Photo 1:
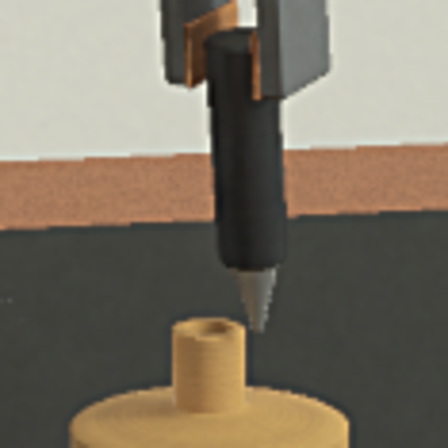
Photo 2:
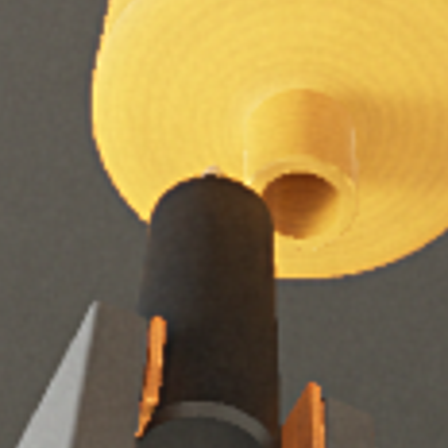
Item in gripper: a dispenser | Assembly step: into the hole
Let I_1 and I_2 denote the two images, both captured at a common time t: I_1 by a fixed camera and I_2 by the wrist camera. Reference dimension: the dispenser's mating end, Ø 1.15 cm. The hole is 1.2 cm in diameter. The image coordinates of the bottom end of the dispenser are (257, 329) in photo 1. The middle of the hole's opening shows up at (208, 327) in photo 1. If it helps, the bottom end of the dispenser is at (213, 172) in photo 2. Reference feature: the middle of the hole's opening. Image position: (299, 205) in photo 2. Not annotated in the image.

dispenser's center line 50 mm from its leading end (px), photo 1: (245, 123)
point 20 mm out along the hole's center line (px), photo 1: (207, 243)
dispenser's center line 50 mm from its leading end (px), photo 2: (204, 364)
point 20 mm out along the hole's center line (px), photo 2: (299, 295)
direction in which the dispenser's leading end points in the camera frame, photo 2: [0.00, -0.44, 0.90]
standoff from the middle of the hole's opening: 2 mm
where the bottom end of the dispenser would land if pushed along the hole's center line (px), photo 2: (214, 165)
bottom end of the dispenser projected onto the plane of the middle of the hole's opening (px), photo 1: (257, 336)

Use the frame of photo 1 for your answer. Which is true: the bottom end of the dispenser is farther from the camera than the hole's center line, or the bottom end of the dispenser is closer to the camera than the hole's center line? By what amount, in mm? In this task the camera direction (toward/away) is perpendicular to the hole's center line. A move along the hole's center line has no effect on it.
closer, 8 mm

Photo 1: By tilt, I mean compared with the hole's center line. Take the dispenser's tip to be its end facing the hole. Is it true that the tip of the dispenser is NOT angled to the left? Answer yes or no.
yes

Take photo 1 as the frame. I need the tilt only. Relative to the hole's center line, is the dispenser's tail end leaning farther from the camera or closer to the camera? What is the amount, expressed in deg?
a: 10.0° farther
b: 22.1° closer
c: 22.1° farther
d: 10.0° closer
d

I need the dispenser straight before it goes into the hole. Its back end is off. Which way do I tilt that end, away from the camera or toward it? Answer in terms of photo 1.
Away from the camera.
